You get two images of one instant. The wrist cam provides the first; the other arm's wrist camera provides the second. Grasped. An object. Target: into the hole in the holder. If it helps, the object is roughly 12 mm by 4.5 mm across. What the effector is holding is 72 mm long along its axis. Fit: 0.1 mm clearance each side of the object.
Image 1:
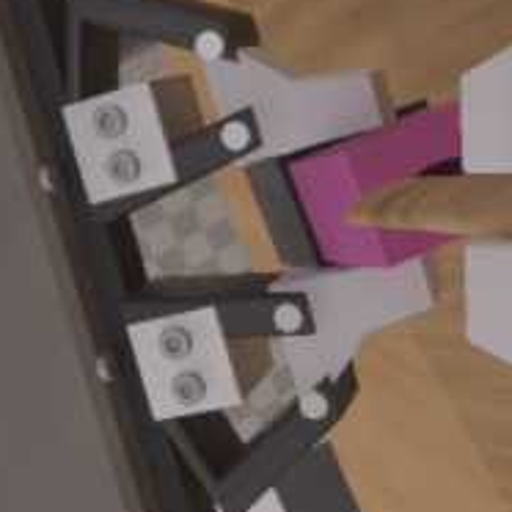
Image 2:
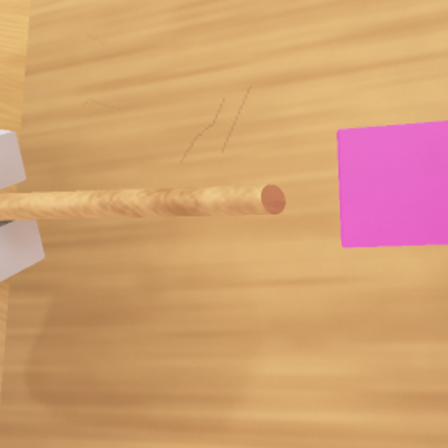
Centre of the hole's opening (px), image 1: (445,177)
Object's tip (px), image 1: (387,201)
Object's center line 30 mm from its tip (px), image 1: (475,202)
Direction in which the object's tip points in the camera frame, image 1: [-0.10, -0.01, 0.99]
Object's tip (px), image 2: (273,199)
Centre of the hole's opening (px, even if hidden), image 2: (354,194)
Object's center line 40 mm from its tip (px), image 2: (45,206)
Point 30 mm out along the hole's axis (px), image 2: (185,203)
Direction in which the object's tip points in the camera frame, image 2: [0.96, -0.03, -0.27]
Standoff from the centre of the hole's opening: 10 mm
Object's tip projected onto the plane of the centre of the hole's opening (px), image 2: (339,195)
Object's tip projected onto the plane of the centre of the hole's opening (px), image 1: (365,202)

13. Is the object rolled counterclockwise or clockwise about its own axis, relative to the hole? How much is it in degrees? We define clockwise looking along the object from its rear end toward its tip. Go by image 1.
Counterclockwise, 0.3°

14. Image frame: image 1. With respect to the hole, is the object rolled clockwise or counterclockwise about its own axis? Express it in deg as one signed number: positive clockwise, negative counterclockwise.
-0.3

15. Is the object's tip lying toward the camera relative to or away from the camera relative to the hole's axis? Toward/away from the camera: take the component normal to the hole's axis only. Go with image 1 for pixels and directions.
Toward

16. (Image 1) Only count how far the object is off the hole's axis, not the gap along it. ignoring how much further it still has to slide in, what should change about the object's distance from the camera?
make it farther

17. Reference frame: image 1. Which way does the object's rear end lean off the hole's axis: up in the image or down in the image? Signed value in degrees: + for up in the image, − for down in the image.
-1.1

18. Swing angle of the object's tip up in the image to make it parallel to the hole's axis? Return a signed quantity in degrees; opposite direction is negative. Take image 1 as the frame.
-1.1

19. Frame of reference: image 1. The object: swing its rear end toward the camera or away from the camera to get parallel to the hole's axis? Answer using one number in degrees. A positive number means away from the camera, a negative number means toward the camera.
-1.0
